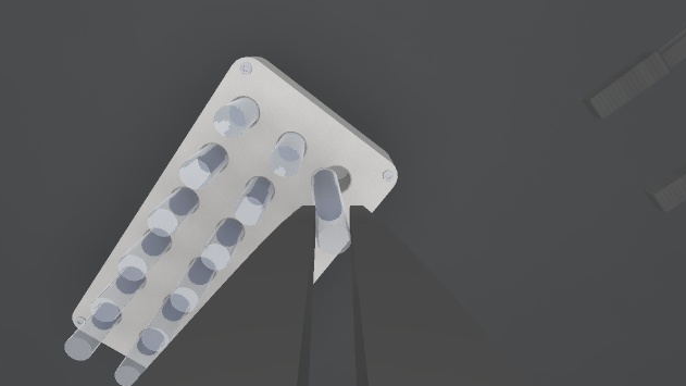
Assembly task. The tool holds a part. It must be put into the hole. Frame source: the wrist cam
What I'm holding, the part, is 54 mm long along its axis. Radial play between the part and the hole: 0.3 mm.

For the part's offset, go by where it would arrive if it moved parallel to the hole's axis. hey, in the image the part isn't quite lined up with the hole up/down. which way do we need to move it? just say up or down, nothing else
down

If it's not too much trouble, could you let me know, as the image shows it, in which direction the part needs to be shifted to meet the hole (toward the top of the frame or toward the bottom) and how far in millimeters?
Toward the bottom of the frame, 0.9 mm

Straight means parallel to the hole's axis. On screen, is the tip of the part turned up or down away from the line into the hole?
up
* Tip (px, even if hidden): [323, 178]
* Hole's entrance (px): [336, 180]
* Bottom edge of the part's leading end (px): [323, 189]
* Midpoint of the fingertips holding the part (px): [332, 216]
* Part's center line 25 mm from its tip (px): [328, 203]
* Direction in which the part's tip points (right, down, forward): [-0.08, -0.49, 0.87]
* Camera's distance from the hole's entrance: 21.3 cm
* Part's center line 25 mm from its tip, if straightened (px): [322, 194]
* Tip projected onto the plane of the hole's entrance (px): [324, 178]
